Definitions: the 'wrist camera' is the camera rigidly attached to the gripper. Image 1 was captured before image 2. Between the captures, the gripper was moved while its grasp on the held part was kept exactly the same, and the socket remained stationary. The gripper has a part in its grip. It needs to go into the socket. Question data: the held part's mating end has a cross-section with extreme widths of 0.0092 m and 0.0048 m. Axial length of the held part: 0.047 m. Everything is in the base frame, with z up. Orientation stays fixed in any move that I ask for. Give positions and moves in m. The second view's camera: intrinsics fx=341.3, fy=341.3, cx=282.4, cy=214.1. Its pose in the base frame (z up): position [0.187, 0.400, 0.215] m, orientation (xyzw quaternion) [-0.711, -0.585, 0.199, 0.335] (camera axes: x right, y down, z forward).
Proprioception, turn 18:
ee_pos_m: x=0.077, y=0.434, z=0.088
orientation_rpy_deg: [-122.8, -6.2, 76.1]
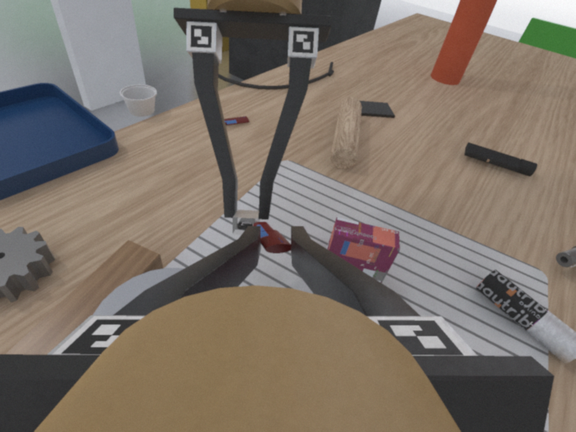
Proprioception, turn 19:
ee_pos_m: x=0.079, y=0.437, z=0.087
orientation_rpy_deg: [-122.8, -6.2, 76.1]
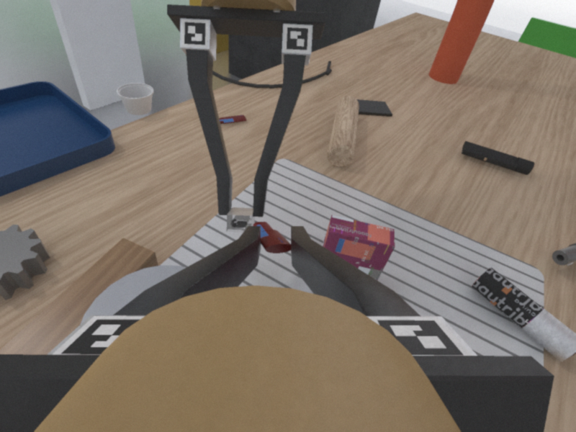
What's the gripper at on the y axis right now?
0.437
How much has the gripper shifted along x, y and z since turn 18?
x=0.002, y=0.003, z=-0.001
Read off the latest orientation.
[-122.8, -6.2, 76.1]
